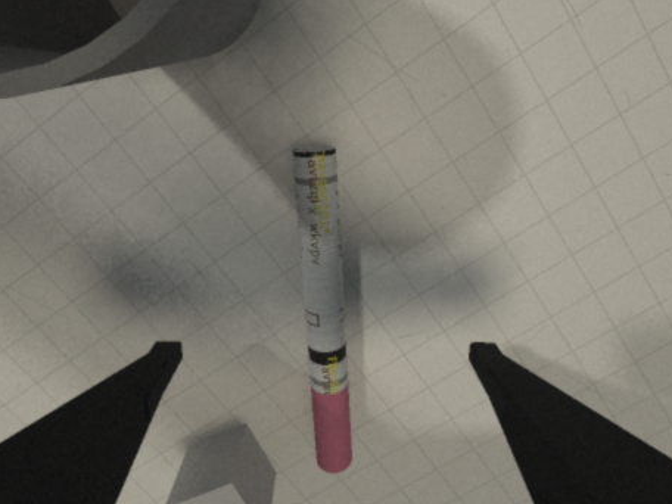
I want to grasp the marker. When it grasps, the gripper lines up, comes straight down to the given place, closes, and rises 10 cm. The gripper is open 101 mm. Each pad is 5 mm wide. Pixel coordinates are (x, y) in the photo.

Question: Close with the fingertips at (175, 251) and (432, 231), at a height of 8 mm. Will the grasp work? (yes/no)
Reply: yes
